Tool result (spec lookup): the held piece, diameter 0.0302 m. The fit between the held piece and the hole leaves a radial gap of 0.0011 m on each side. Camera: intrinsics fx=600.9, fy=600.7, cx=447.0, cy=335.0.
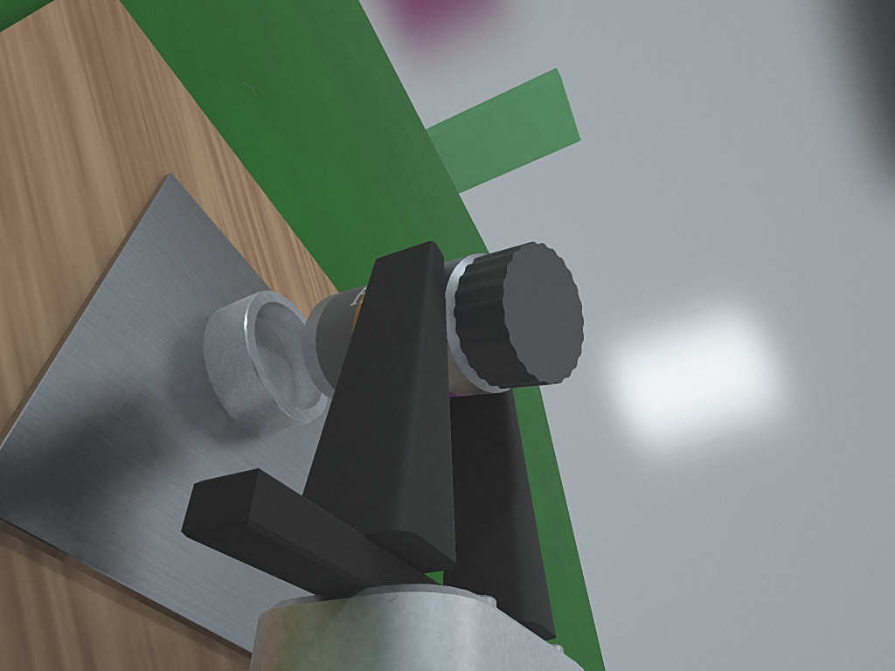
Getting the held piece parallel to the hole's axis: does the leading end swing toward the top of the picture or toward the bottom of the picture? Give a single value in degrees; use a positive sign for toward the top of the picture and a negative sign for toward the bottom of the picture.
-6
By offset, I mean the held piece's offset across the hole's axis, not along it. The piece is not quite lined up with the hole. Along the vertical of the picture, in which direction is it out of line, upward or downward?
Downward
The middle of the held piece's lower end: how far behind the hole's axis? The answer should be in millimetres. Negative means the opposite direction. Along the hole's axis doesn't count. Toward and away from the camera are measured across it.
-3.9
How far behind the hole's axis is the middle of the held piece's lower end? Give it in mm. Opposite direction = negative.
-3.9
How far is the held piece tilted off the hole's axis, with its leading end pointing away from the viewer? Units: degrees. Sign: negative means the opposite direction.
28
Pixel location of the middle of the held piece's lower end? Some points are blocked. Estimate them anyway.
(345, 349)
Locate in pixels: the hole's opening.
(291, 354)
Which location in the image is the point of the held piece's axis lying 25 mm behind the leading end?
(409, 337)
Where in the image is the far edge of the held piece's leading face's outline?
(380, 338)
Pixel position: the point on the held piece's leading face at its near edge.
(306, 361)
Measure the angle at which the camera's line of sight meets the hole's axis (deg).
61
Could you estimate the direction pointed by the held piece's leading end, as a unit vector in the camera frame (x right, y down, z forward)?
[-0.73, 0.13, 0.67]
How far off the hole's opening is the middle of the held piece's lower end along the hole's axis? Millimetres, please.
17.8 mm
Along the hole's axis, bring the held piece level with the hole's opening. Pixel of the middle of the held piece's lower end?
(290, 370)
